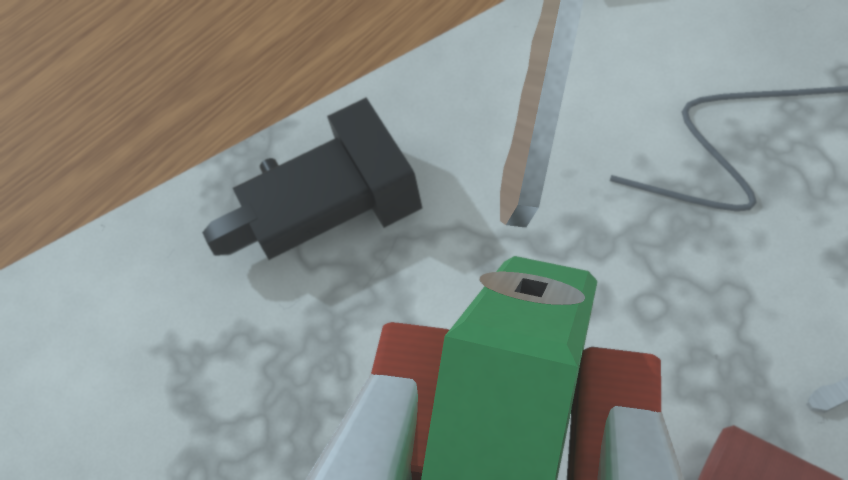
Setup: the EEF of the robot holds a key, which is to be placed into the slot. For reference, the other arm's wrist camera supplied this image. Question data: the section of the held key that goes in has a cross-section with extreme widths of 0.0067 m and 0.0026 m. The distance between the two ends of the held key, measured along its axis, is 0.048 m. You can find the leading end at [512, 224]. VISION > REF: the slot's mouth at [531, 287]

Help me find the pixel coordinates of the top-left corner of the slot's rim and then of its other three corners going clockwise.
[522, 278], [548, 283], [541, 297], [514, 292]
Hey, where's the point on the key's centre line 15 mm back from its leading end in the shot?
[539, 97]
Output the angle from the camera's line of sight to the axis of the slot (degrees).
75
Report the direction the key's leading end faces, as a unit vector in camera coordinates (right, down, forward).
[-0.18, 0.96, 0.23]
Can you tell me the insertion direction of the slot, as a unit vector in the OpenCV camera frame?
[-0.15, 0.96, 0.22]
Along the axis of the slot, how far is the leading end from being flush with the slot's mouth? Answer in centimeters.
0.71 cm
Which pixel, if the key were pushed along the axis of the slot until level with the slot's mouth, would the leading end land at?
[502, 281]
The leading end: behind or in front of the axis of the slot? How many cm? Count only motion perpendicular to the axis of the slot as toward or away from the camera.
0.04 cm behind
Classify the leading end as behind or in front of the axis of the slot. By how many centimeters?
0.04 cm behind
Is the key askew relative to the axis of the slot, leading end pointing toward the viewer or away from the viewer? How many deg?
0°
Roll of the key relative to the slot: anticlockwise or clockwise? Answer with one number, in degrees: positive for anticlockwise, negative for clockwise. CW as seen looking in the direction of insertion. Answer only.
+29
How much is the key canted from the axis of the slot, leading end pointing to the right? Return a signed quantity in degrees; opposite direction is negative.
-2
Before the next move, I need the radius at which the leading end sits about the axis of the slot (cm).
0.35
